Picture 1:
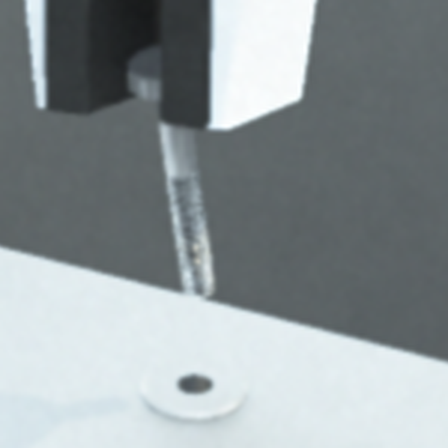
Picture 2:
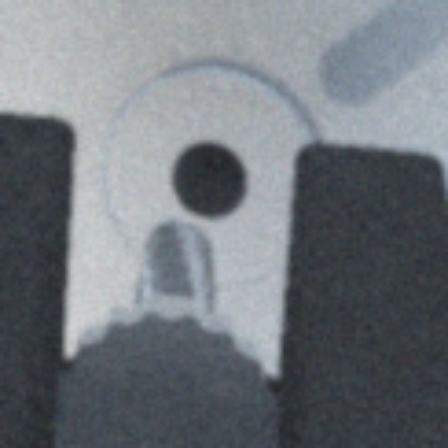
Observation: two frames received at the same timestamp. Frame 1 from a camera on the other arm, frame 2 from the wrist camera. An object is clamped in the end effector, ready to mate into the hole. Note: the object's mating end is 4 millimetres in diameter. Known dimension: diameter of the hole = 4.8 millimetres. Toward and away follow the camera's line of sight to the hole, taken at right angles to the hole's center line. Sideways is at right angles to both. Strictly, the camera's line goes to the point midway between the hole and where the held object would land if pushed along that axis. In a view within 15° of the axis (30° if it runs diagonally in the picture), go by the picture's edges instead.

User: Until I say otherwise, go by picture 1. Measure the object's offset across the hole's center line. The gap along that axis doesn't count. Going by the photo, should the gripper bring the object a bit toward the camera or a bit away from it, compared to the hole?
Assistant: A bit toward the camera, 0.7 mm.
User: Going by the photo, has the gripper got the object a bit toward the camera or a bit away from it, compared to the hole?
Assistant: A bit away from the camera, 0.7 mm.
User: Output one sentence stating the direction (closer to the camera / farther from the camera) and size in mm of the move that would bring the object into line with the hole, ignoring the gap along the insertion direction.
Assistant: Move it 0.7 mm closer to the camera.
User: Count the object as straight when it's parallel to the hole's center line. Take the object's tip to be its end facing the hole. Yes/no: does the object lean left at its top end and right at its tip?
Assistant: yes
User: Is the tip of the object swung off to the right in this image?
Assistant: Yes.
